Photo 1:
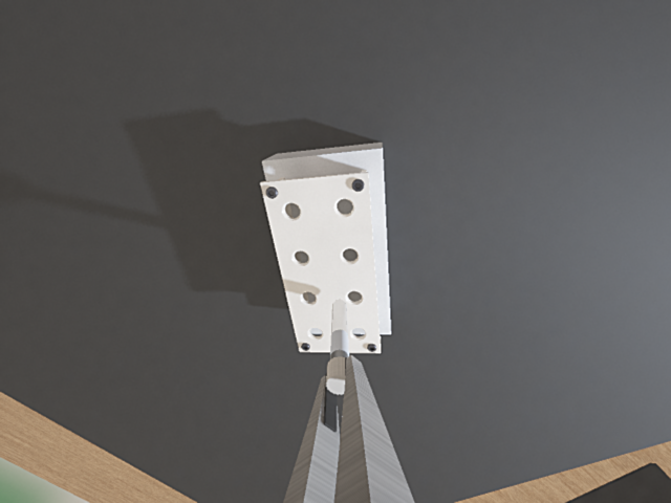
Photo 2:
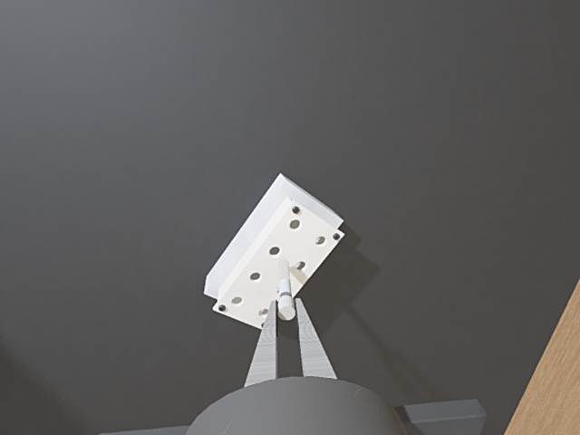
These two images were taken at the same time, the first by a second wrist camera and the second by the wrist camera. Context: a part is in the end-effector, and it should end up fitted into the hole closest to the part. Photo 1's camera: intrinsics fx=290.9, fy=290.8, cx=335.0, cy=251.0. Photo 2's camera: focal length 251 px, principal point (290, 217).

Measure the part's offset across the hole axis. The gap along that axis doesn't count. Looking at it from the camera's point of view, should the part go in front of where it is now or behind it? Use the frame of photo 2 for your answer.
front
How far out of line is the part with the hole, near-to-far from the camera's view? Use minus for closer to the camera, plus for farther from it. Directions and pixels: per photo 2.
+7.1 mm
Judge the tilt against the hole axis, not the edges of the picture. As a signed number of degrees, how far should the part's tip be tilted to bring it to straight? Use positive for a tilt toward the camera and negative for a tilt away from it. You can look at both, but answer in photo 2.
+3°
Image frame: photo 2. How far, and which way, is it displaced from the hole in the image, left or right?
3.8 mm right
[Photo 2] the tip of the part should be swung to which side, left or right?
left
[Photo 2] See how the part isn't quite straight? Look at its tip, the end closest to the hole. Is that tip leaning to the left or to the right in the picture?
Right
